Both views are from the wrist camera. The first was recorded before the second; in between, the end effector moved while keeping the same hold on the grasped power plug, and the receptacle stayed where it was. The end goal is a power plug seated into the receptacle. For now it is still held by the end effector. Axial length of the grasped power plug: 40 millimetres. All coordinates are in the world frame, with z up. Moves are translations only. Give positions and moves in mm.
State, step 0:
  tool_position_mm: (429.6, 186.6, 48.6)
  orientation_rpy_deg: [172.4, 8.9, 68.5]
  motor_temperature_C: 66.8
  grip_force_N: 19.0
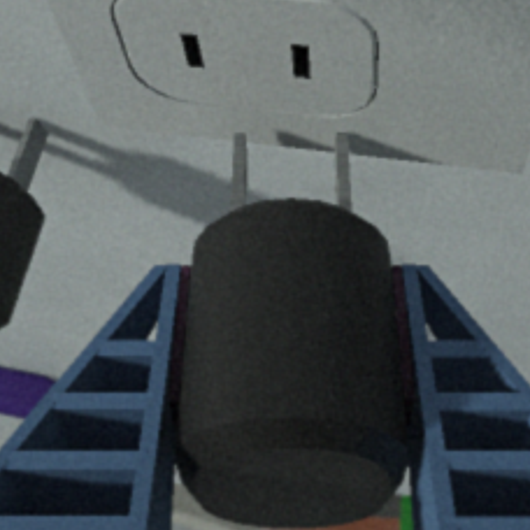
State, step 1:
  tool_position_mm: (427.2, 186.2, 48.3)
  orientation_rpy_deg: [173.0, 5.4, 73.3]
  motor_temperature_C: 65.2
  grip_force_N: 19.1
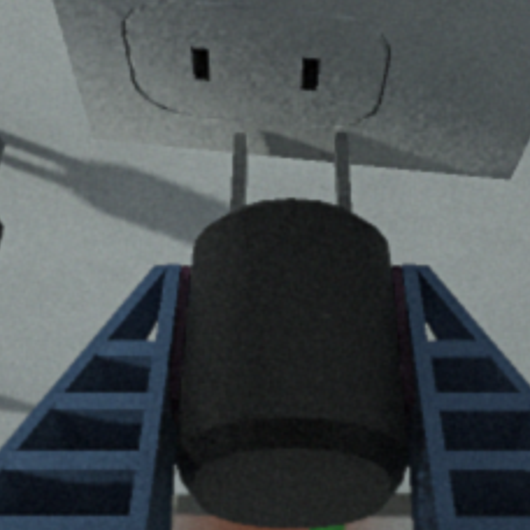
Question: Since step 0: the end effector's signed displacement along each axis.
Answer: (-2.4, -0.4, -0.3)
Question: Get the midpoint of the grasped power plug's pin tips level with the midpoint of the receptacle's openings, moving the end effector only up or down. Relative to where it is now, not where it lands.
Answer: (0.0, 0.0, -1.1)
